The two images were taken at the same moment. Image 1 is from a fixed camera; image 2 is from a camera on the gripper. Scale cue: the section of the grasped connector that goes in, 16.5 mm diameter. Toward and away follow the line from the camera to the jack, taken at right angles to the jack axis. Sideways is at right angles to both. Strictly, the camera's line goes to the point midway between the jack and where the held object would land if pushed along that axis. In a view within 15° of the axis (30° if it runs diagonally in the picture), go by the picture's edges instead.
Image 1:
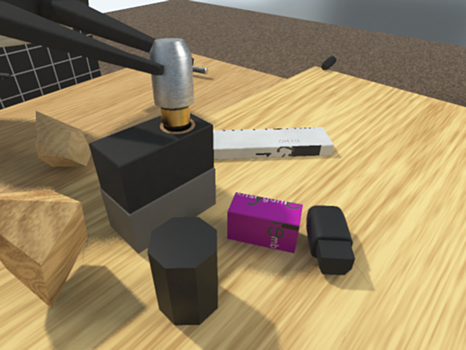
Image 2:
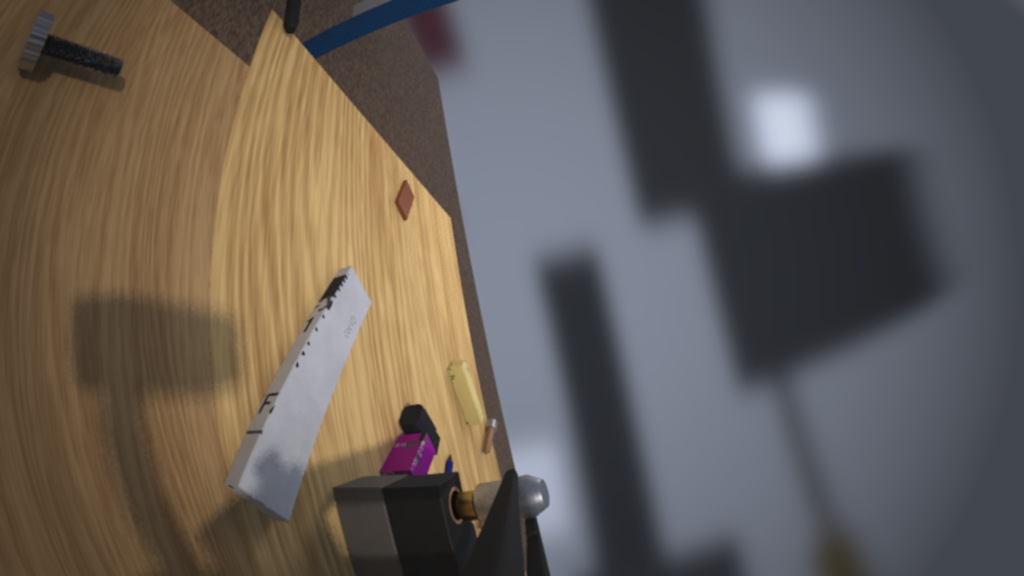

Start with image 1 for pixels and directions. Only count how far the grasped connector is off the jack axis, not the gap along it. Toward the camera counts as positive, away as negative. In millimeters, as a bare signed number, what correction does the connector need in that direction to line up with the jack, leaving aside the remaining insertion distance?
-1.8
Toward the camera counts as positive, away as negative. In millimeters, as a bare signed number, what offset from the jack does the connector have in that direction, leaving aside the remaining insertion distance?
1.8
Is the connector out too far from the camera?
No
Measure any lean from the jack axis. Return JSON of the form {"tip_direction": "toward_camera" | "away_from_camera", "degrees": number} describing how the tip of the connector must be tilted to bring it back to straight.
{"tip_direction": "away_from_camera", "degrees": 8}
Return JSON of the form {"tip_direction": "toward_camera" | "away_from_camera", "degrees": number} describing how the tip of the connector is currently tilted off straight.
{"tip_direction": "toward_camera", "degrees": 8}
